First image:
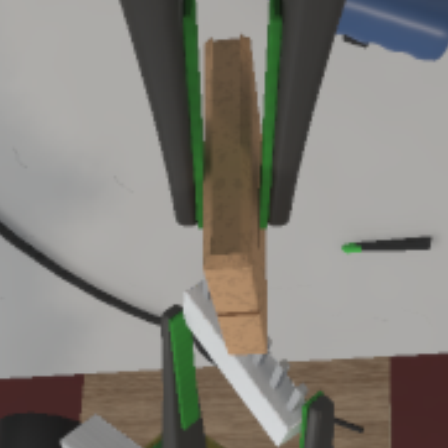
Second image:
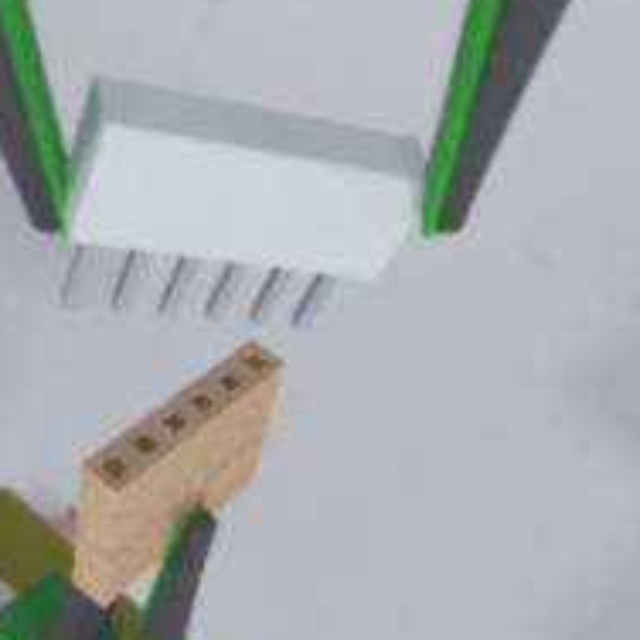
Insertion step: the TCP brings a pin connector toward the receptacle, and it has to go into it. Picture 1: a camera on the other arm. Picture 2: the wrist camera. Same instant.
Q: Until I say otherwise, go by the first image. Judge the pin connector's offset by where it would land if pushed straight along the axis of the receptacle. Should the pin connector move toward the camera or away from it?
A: away

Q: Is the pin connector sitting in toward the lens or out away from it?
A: in

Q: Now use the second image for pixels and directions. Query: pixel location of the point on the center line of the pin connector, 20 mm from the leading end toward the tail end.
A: x=262, y=161

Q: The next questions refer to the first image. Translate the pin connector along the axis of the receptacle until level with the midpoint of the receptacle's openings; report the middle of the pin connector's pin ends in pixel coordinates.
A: x=246, y=276

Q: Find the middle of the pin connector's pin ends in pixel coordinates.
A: x=256, y=327

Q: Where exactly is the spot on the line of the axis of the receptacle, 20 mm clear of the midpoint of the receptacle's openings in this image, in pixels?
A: x=259, y=319

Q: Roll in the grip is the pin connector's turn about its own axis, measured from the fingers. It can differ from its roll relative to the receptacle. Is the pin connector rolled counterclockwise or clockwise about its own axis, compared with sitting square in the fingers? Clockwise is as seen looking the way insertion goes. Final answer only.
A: counterclockwise

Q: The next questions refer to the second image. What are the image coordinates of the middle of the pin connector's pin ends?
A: x=189, y=314

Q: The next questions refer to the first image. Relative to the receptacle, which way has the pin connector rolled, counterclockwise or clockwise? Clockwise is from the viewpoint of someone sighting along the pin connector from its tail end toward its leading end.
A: clockwise

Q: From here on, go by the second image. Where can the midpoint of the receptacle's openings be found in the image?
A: x=189, y=410

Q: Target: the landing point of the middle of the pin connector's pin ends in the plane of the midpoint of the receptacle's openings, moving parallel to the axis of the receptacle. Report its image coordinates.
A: x=171, y=424

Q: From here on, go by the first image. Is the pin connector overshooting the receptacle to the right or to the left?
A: left

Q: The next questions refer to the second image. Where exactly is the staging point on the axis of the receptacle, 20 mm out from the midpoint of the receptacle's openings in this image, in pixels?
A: x=213, y=273

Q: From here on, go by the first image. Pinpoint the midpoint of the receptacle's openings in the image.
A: x=247, y=255

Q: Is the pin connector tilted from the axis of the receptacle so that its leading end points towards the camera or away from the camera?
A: towards

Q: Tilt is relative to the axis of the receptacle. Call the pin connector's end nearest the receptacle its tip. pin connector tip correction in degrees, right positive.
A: -11

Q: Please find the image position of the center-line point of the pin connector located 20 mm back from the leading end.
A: x=244, y=369
